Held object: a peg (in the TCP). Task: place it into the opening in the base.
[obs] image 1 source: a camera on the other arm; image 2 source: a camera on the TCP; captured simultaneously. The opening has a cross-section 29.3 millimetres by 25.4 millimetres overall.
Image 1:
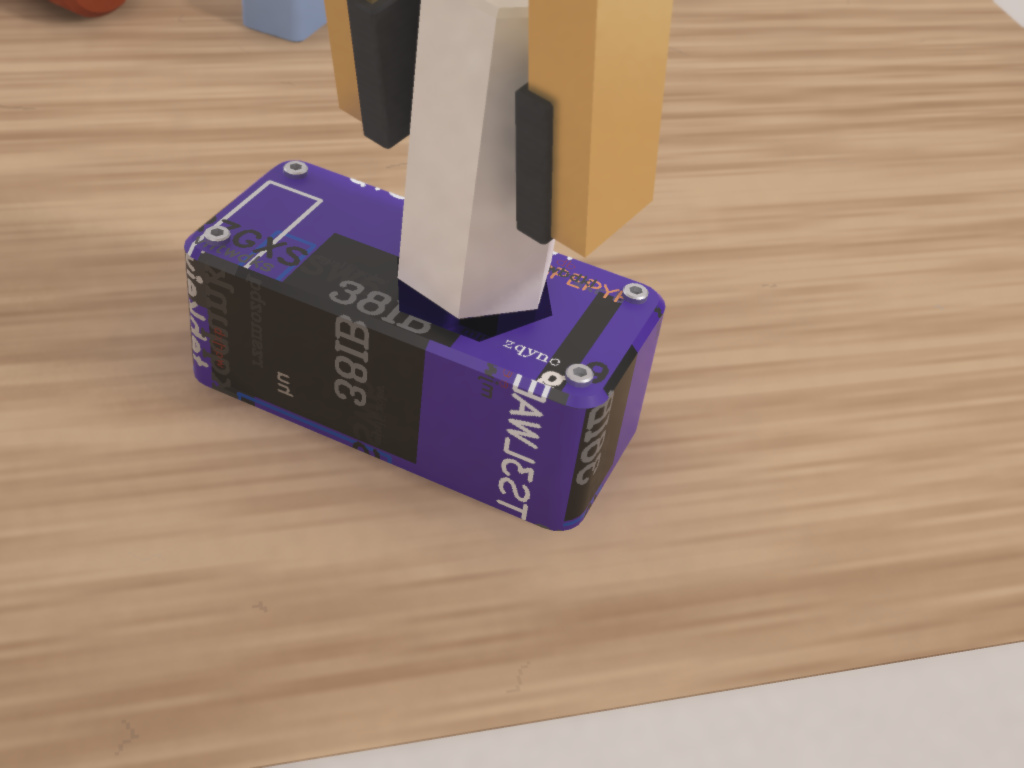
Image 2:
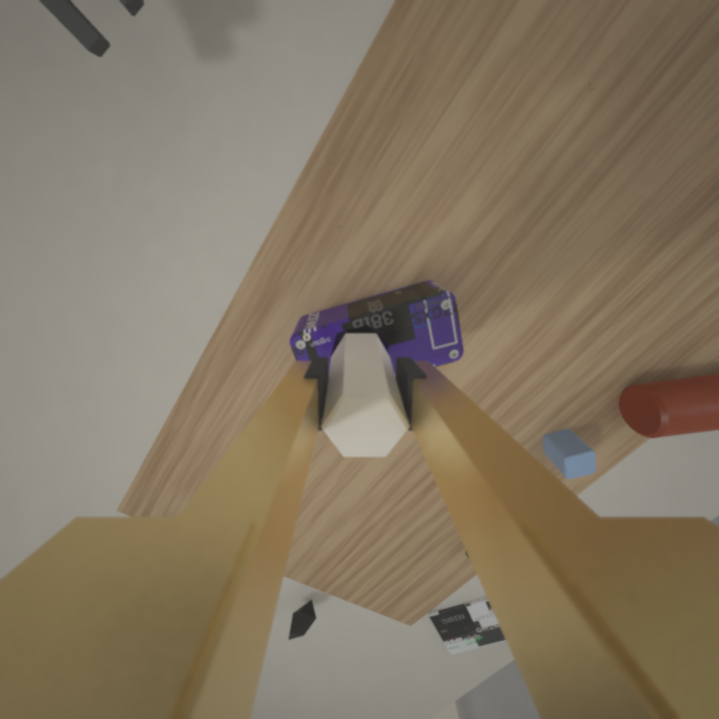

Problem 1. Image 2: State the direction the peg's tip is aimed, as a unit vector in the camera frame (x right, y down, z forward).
[0.00, -0.39, 0.92]
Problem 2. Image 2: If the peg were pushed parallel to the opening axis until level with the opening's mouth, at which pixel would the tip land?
[360, 354]
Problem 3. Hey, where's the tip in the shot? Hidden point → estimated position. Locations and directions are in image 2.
[360, 356]
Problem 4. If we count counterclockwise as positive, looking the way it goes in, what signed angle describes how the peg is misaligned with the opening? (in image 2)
-16°
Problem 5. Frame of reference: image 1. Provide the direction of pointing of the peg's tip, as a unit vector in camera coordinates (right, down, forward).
[-0.13, 0.73, 0.67]
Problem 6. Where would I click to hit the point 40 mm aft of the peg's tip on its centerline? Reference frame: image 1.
[504, 59]
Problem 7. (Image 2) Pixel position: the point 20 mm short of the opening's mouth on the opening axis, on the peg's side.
[361, 372]
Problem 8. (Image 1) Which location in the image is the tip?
[475, 274]
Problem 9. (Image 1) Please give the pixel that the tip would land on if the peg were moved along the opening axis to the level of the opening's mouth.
[474, 282]
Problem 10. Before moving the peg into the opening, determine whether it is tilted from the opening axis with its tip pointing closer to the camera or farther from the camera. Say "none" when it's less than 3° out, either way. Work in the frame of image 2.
none
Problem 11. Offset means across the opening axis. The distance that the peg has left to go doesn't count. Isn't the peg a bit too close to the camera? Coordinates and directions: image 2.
No
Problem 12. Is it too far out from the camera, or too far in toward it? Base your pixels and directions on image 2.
Too far out from the camera, 1 mm.
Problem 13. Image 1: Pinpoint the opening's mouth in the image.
[473, 285]
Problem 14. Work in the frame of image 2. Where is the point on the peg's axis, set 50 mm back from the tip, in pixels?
[365, 421]
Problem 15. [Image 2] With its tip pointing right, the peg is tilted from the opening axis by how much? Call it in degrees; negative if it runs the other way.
1
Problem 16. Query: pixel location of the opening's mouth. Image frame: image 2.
[359, 353]
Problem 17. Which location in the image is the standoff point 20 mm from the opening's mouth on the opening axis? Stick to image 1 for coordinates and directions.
[484, 185]
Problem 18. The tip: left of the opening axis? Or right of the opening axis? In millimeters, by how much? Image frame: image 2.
0 mm
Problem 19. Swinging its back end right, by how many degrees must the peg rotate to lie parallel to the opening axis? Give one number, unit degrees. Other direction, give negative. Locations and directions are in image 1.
-1
